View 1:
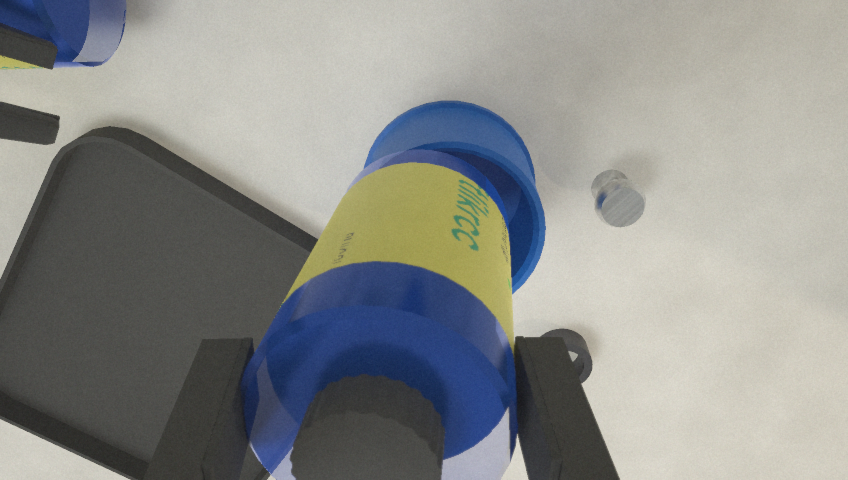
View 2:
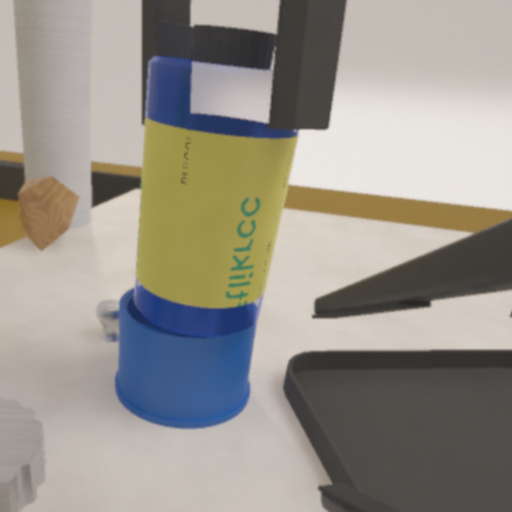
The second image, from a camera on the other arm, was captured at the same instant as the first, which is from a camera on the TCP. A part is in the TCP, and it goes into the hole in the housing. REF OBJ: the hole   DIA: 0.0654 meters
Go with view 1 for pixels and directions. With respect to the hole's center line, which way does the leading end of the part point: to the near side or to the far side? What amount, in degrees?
0 deg

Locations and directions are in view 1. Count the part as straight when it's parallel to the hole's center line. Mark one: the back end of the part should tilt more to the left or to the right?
right

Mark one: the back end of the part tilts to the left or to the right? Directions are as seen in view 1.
left

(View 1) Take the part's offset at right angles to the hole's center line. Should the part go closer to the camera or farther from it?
Farther

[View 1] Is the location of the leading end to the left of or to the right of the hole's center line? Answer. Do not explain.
left

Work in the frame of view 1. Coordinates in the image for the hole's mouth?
x=448, y=234

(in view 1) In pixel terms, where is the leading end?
x=422, y=229

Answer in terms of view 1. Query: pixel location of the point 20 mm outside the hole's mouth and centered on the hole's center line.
x=448, y=258

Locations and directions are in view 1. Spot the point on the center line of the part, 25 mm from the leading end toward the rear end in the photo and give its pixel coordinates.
x=415, y=260

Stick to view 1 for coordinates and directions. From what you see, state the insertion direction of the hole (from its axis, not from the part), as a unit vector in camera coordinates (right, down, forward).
[0.03, -0.44, 0.90]

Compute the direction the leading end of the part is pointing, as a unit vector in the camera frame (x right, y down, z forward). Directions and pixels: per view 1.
[0.10, -0.44, 0.89]

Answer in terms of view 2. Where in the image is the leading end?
x=196, y=306

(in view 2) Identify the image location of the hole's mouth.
x=188, y=304

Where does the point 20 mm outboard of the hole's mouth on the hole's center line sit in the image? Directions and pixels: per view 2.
x=191, y=269

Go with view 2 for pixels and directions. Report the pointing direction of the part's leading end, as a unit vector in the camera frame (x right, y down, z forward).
[-0.10, 0.86, 0.50]

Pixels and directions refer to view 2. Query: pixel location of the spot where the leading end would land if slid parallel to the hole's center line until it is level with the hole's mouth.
x=196, y=313

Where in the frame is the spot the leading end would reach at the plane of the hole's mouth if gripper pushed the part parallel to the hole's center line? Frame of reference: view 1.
x=423, y=225

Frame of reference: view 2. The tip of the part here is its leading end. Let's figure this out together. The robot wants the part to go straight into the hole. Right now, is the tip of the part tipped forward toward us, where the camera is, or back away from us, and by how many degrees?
Back away from us, 3 degrees.

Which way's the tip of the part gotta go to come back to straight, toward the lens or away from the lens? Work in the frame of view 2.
Toward

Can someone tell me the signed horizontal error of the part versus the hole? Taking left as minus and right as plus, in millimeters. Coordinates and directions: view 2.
+4.2 mm

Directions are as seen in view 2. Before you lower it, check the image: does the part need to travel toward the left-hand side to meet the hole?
Yes
